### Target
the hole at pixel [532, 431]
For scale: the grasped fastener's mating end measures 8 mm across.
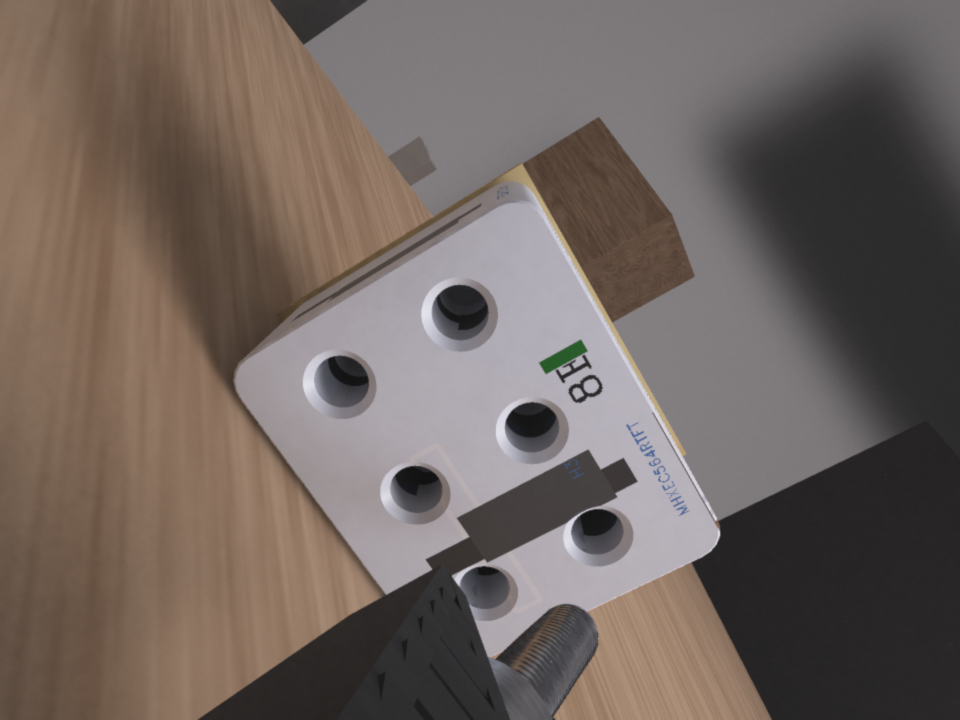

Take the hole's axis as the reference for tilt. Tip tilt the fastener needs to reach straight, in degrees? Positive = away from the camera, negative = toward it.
-26°
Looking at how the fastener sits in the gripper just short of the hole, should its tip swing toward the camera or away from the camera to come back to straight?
Its tip should swing 26° toward the camera.
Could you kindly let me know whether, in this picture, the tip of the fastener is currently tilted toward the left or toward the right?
The tip is tilted toward the right.
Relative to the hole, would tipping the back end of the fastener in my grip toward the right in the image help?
Yes
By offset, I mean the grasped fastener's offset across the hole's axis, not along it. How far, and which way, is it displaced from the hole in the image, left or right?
1.6 mm right
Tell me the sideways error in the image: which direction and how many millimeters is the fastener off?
Right, 1.6 mm
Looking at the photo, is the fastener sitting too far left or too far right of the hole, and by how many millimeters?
Too far right, 1.6 mm
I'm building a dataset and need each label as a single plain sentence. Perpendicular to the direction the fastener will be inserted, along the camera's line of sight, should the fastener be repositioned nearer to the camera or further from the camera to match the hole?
It should be repositioned nearer to the camera.
